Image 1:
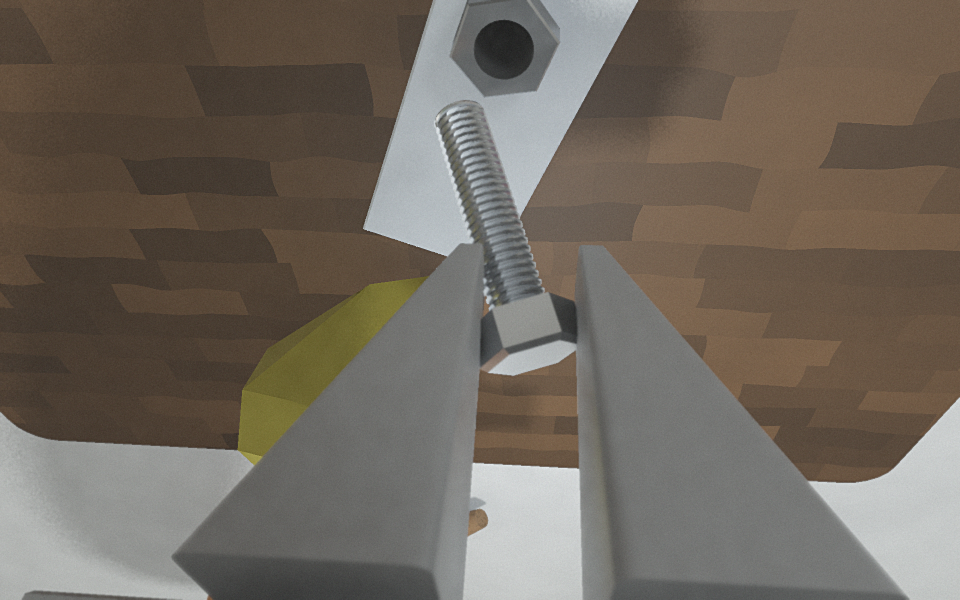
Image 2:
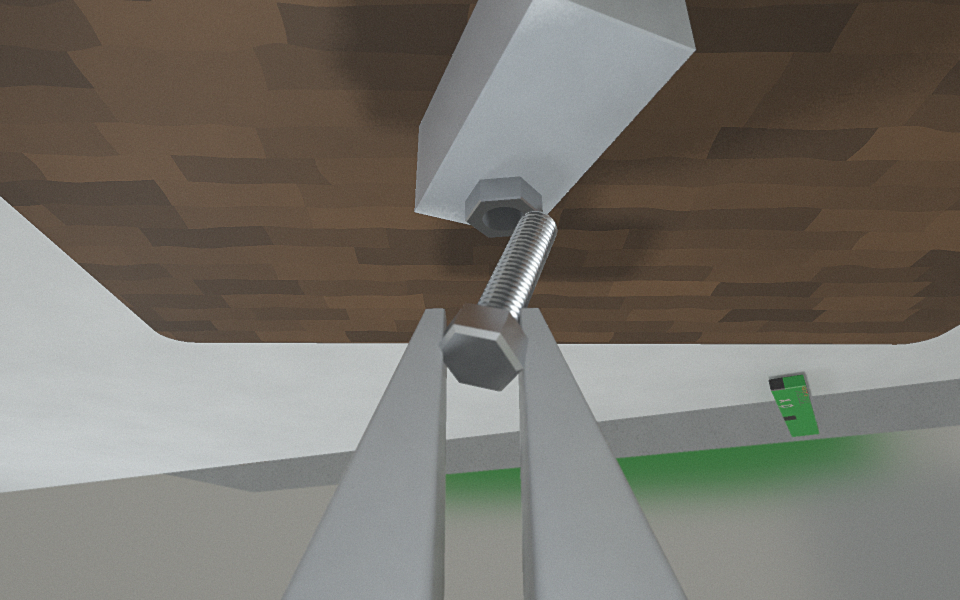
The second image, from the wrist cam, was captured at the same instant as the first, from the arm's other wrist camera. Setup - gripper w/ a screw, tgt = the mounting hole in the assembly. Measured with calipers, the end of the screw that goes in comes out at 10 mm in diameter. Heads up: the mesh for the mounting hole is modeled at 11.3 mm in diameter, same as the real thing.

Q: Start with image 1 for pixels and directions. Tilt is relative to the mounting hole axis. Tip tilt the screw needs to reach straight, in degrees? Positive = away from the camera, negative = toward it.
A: +20°
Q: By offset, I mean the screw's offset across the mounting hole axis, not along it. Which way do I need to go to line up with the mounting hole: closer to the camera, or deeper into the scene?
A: Closer to the camera.
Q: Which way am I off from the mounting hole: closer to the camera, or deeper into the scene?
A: Deeper into the scene.
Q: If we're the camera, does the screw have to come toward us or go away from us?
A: toward us
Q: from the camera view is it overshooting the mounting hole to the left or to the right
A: to the left
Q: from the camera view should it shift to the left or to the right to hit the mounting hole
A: to the right
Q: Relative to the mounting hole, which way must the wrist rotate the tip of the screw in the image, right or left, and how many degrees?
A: Right, 22 degrees
